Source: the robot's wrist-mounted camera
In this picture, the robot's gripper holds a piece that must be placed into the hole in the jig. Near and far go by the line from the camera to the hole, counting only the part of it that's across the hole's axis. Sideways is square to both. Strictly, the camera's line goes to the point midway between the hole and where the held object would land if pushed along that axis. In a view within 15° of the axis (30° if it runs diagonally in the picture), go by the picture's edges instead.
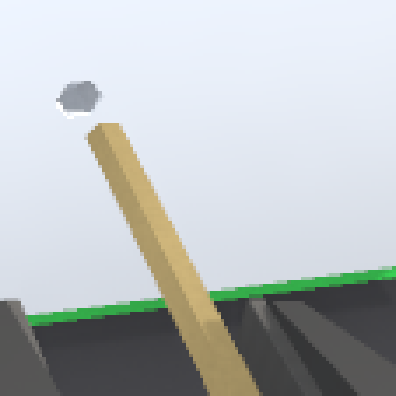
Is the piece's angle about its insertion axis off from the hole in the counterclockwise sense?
No.

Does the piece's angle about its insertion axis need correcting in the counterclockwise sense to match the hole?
Yes.

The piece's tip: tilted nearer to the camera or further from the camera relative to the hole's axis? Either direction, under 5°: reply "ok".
ok

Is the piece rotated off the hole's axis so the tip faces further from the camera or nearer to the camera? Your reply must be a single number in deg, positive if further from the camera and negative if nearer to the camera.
-3.5

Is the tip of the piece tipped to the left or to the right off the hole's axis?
right

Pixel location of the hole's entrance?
(78, 98)

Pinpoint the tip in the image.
(104, 134)

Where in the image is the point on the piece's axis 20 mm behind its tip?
(176, 277)

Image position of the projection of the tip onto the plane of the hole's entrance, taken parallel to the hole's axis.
(84, 97)
